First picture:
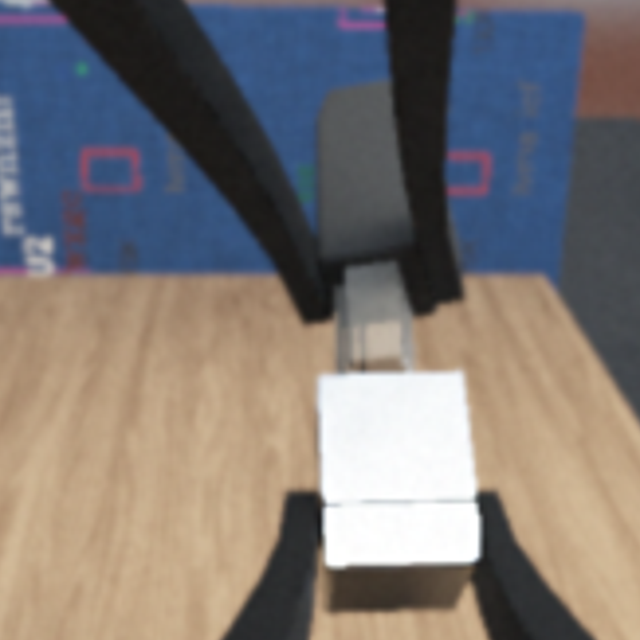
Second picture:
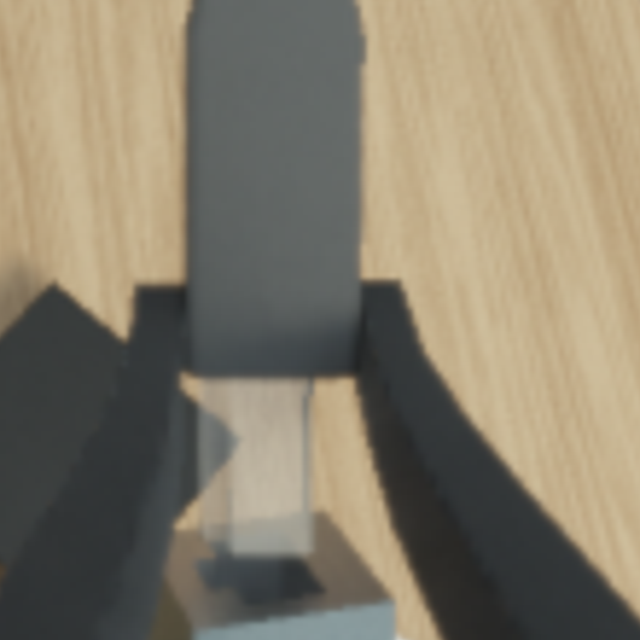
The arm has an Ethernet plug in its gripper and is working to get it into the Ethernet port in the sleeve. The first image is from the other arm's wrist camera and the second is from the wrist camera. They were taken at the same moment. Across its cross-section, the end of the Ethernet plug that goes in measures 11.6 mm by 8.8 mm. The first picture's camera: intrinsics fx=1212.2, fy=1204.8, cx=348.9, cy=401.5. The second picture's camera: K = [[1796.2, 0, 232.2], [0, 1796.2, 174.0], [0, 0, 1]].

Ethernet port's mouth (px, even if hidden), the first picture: [384, 407]
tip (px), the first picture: [383, 383]
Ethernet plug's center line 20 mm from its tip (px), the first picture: [378, 261]
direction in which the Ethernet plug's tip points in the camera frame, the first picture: [0.02, 0.84, -0.54]
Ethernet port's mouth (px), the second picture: [265, 566]
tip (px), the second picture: [267, 530]
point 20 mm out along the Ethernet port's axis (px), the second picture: [265, 343]
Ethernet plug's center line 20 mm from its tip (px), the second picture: [269, 296]
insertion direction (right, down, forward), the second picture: [0.00, 0.96, 0.27]
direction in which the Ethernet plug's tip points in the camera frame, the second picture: [0.00, 0.99, 0.16]
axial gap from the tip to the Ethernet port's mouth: 3.3 mm
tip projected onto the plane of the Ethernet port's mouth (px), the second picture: [267, 566]
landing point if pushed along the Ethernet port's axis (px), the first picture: [385, 407]
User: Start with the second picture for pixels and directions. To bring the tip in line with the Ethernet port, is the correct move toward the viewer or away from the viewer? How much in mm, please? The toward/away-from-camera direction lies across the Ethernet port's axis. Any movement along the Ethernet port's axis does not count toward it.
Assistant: 0.1 mm away
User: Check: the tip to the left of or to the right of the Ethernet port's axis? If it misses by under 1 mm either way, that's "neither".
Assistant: neither
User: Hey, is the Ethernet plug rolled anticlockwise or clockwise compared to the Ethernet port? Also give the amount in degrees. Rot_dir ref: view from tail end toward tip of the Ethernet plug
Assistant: 16 degrees clockwise
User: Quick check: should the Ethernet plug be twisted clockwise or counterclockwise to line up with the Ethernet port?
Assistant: counterclockwise
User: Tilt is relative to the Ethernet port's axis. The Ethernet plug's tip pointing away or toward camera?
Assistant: toward
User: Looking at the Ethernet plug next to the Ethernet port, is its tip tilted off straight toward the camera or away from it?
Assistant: Its tip is tilted off toward the camera.
